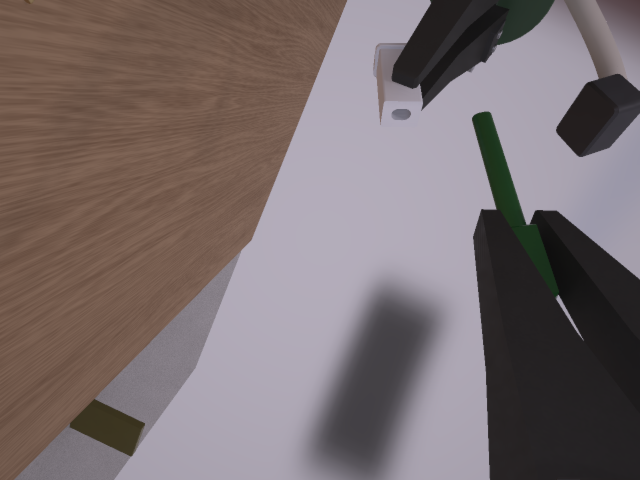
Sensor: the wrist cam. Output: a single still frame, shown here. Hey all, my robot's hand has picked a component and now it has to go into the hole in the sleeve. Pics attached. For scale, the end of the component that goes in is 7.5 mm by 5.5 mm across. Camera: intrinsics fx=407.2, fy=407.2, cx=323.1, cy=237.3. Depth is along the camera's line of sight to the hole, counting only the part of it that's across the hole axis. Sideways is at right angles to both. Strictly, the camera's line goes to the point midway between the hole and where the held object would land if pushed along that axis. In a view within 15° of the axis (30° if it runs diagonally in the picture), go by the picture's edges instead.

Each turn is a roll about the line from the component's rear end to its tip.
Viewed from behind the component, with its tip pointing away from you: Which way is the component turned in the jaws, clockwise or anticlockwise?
Anticlockwise

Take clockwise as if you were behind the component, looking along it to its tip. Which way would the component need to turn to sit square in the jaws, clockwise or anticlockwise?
Clockwise

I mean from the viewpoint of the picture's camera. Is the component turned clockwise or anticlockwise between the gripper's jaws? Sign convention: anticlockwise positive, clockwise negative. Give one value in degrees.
+17.2

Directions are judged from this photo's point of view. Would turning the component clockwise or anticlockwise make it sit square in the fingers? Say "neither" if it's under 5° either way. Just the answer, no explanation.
Clockwise
